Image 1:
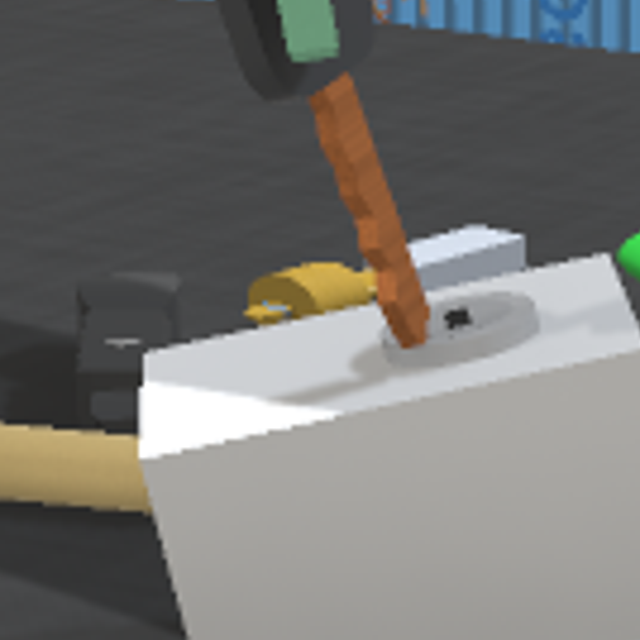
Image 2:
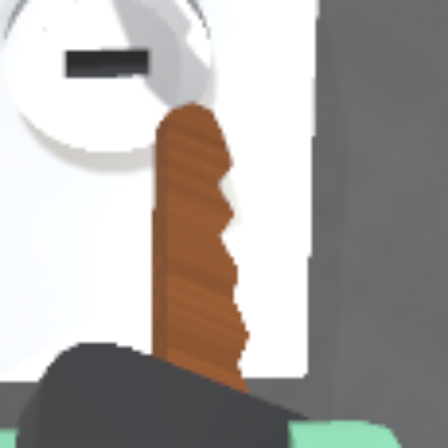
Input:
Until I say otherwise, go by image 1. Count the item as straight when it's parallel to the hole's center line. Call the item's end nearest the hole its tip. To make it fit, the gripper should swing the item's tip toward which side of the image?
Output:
Left
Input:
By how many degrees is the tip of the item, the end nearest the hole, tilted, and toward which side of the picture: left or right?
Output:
5.3° to the right
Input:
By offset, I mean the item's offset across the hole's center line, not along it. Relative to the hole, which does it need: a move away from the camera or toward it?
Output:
away
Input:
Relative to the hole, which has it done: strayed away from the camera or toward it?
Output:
toward
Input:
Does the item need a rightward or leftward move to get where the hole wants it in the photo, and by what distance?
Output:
Rightward, 5.4 mm
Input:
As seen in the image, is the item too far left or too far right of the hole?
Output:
Too far left
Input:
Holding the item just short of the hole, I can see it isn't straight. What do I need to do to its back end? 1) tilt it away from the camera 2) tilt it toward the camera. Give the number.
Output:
2
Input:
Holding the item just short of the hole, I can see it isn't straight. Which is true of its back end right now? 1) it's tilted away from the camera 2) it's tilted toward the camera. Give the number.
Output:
1
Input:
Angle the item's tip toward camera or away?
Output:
away
